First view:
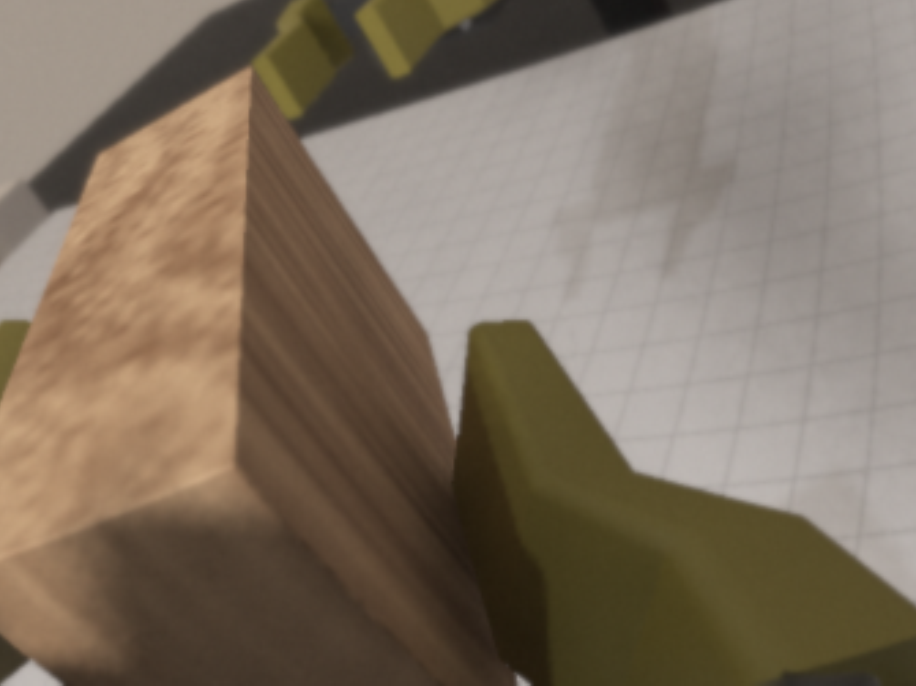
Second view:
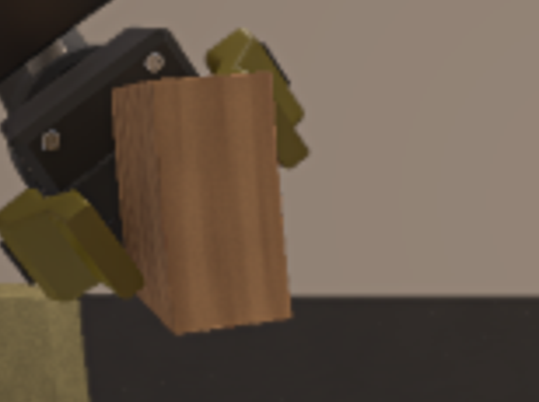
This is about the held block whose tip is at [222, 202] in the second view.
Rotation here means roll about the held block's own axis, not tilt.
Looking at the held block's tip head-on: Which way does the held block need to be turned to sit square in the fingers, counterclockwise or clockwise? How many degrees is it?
Counterclockwise, 32°
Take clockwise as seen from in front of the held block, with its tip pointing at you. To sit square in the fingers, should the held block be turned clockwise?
No
